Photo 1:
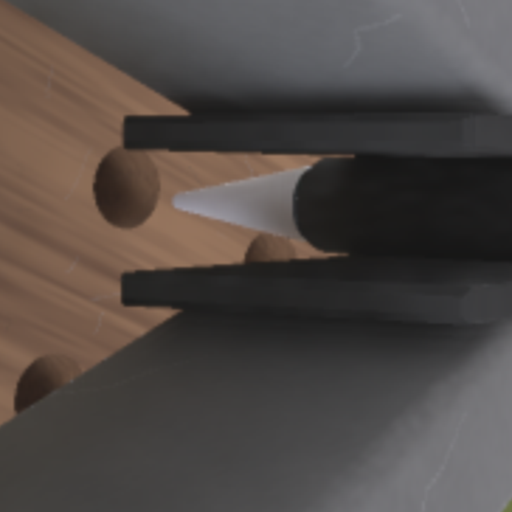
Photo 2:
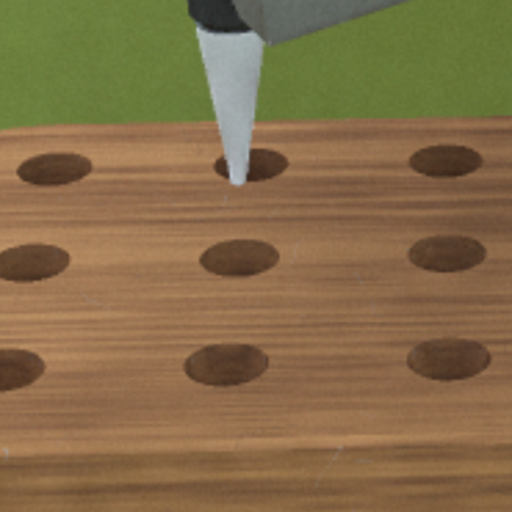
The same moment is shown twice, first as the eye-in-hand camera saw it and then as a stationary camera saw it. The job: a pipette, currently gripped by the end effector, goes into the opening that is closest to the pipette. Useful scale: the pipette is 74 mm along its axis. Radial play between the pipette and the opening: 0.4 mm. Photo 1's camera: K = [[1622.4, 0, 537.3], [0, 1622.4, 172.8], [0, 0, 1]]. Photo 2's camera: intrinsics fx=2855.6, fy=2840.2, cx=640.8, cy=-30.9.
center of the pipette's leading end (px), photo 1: [178, 201]
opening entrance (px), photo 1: [127, 187]
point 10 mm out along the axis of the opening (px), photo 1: [214, 188]
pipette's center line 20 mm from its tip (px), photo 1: [372, 206]
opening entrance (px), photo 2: [239, 257]
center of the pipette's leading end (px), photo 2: [238, 181]
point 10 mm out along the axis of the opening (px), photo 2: [234, 153]
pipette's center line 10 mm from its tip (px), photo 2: [233, 75]
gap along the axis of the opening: 6.7 mm
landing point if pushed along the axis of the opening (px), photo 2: [241, 251]
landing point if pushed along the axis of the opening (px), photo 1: [121, 199]

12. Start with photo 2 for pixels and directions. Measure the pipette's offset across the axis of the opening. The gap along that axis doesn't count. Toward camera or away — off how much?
1.1 mm away from the camera.

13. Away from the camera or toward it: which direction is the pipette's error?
Away from the camera.

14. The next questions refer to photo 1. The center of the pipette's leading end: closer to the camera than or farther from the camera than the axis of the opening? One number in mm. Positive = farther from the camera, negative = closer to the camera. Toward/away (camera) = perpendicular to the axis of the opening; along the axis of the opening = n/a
-0.6
